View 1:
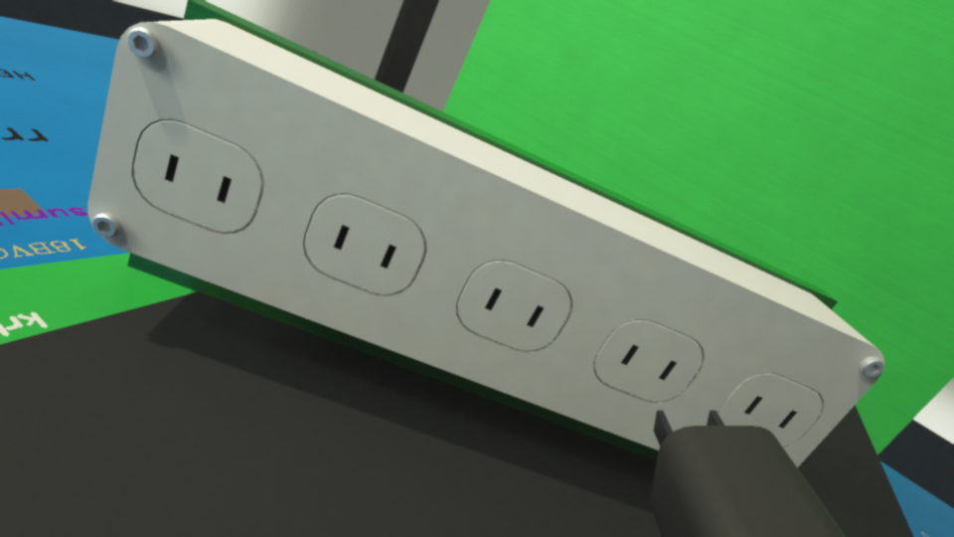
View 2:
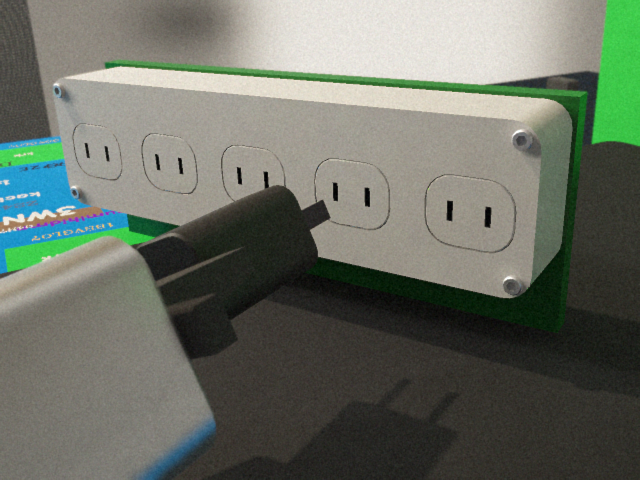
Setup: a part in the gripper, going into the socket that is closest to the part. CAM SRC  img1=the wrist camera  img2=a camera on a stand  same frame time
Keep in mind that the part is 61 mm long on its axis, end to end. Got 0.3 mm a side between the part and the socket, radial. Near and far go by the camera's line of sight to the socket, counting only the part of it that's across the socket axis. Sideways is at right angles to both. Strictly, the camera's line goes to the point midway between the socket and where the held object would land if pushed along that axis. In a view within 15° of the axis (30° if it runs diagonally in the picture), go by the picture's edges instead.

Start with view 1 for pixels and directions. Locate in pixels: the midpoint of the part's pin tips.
(683, 419)

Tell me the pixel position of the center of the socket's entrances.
(648, 362)

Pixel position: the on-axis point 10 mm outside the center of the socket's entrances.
(659, 384)

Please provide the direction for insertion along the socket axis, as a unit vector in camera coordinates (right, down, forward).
[-0.01, -0.42, 0.91]

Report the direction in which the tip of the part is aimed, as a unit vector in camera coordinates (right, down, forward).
[0.00, -0.41, 0.91]

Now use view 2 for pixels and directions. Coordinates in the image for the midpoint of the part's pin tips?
(310, 214)

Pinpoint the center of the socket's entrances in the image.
(351, 194)

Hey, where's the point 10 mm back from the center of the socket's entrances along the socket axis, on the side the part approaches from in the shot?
(335, 203)

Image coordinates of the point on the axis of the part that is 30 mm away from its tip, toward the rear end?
(251, 246)

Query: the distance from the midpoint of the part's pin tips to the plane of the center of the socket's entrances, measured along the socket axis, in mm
25.6 mm

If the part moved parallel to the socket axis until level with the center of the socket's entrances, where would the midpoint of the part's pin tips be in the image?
(352, 191)

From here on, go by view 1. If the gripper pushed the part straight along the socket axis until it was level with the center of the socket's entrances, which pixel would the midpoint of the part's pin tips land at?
(652, 359)

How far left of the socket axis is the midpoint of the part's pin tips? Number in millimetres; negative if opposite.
-1.3

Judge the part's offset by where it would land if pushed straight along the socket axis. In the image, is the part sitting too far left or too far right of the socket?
Right

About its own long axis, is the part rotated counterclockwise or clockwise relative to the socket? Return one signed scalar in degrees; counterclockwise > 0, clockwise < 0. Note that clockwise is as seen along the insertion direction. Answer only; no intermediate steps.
24.9

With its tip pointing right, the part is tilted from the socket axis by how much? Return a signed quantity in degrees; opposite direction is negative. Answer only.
0.5

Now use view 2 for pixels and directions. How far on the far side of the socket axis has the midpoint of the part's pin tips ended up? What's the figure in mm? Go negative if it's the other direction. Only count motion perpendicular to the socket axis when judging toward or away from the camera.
-1.0
